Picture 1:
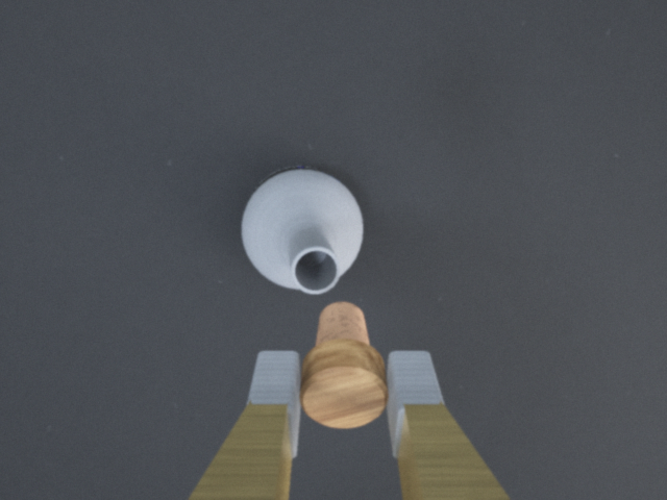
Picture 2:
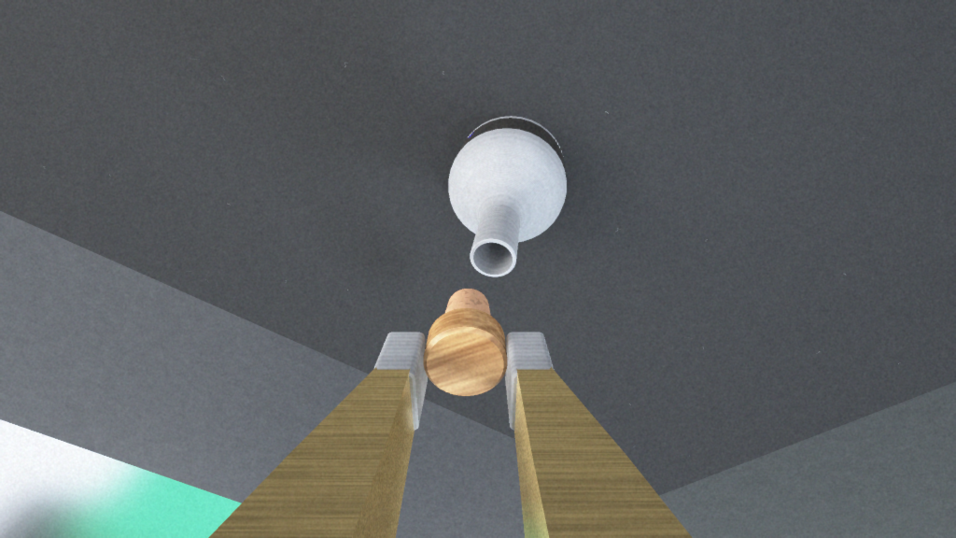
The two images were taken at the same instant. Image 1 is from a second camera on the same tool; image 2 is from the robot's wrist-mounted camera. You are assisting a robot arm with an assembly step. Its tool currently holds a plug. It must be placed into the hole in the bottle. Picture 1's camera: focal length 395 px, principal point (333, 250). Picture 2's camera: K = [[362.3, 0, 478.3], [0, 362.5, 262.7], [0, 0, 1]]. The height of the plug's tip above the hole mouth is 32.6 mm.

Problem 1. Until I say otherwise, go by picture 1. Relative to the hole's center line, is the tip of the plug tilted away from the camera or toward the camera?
Toward
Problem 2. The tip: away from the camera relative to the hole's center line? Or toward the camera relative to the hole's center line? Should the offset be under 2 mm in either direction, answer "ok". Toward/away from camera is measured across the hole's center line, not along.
Away
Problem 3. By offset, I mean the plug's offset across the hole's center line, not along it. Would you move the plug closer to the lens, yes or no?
Yes
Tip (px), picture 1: (341, 319)
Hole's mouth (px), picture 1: (316, 270)
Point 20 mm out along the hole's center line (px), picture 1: (322, 291)
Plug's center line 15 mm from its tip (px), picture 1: (342, 357)
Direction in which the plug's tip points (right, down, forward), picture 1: [0.00, -0.50, 0.87]
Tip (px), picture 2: (468, 306)
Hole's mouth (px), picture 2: (492, 259)
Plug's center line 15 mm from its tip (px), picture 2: (466, 333)
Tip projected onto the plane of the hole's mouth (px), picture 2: (482, 249)
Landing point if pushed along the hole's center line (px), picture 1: (327, 280)
